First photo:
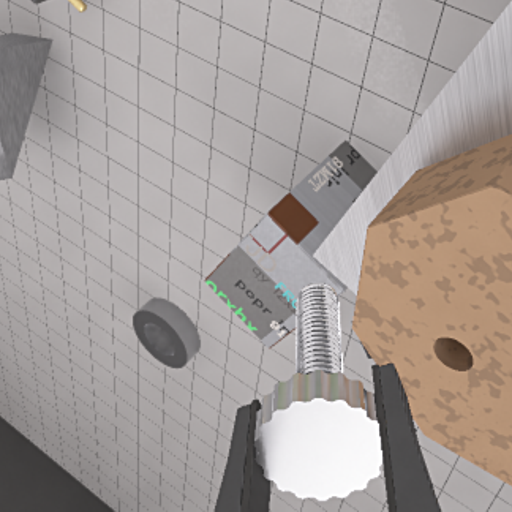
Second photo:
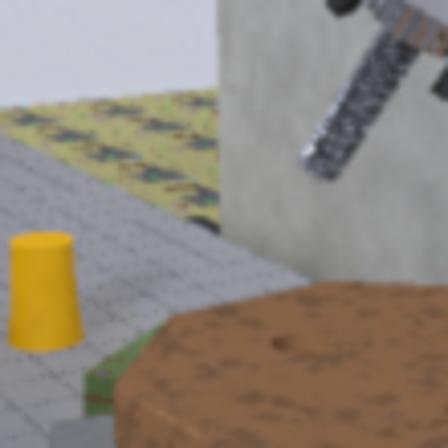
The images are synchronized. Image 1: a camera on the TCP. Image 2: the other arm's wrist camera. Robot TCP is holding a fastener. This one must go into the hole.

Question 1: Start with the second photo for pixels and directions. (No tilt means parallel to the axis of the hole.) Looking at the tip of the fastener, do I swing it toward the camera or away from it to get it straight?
Toward
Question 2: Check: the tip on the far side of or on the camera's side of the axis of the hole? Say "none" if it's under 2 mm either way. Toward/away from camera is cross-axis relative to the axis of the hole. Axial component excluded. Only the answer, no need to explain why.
Far side
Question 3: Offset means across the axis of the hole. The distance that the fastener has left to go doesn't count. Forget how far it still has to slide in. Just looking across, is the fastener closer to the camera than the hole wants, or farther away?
farther away
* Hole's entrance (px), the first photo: (453, 354)
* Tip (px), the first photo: (317, 299)
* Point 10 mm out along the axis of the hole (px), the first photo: (433, 387)
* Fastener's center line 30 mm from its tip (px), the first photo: (319, 413)
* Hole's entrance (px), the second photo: (299, 343)
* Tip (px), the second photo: (317, 169)
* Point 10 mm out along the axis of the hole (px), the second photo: (299, 280)
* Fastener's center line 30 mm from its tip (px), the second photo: (407, 29)
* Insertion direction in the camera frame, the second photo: [-0.01, 0.97, 0.24]
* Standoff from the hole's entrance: 20 mm
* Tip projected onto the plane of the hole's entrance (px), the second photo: (317, 284)
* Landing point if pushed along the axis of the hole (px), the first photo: (369, 239)
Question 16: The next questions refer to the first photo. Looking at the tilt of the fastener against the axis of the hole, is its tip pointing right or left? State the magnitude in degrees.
Left, 25.4°
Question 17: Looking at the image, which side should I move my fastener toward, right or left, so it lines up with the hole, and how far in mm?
Right, 28 mm
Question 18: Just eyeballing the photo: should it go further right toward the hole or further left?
It should go further right.
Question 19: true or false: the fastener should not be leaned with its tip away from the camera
true
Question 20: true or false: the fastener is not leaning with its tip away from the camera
false
